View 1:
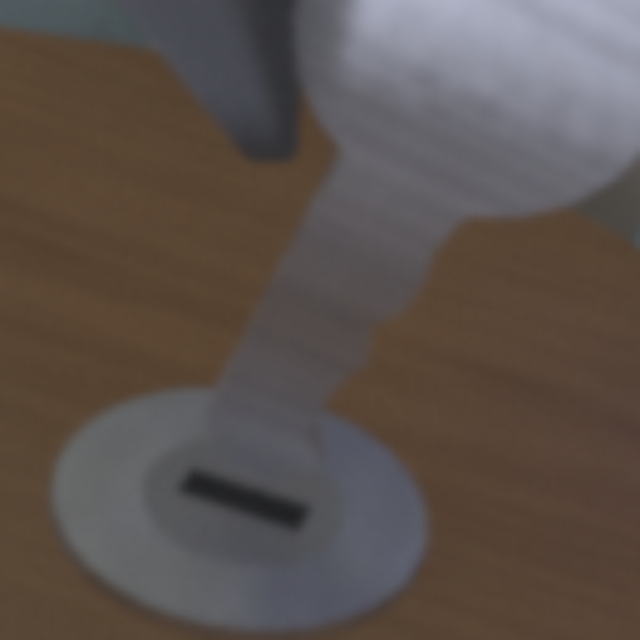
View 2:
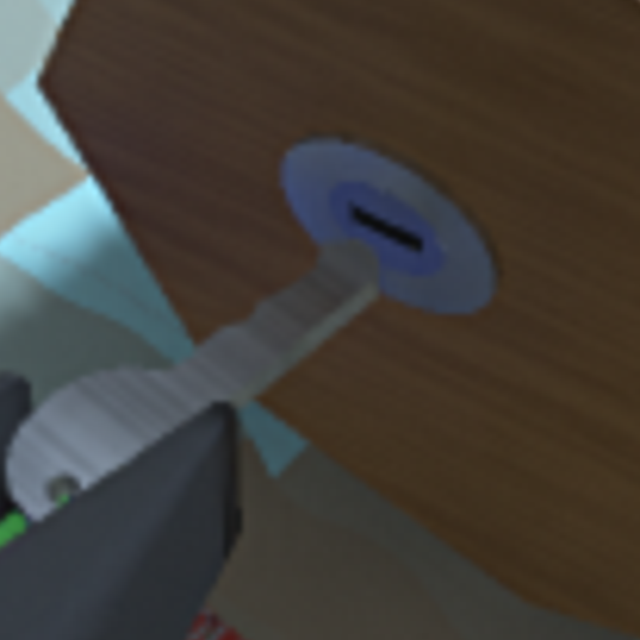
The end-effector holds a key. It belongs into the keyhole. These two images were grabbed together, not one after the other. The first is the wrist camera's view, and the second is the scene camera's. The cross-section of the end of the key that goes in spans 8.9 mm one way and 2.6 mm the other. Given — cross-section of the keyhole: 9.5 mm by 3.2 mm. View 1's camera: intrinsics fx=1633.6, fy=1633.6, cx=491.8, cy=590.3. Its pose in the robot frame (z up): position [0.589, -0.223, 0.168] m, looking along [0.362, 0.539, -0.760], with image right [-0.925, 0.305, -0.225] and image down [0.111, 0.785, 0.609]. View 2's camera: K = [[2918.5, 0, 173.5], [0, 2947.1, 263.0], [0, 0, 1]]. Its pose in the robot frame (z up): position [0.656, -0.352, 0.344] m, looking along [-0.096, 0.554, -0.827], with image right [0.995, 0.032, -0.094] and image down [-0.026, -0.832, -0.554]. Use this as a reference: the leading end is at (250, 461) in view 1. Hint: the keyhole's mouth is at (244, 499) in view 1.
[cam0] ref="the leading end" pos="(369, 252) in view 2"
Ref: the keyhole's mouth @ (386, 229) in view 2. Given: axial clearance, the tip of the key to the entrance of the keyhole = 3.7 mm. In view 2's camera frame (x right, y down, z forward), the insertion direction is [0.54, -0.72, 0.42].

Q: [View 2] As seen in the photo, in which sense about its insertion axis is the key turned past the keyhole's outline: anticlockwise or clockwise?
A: anticlockwise
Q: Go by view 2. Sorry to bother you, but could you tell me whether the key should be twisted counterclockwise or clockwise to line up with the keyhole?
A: Clockwise
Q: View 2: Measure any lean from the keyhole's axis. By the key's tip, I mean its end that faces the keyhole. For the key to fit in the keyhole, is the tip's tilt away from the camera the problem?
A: No
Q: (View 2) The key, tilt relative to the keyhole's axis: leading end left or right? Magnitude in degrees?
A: Right, 15°
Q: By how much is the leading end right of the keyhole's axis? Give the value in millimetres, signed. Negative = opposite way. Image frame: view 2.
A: 0
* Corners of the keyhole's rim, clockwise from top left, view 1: (191, 467), (312, 507), (298, 532), (175, 492)
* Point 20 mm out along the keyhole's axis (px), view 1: (281, 267)
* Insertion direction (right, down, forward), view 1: [-0.22, 0.73, 0.65]
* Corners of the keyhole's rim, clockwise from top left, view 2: (349, 203), (423, 238), (424, 255), (350, 219)
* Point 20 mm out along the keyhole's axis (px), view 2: (291, 363)
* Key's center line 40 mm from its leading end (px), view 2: (94, 476)
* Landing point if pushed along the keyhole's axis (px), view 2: (386, 228)
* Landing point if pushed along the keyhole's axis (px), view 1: (244, 500)
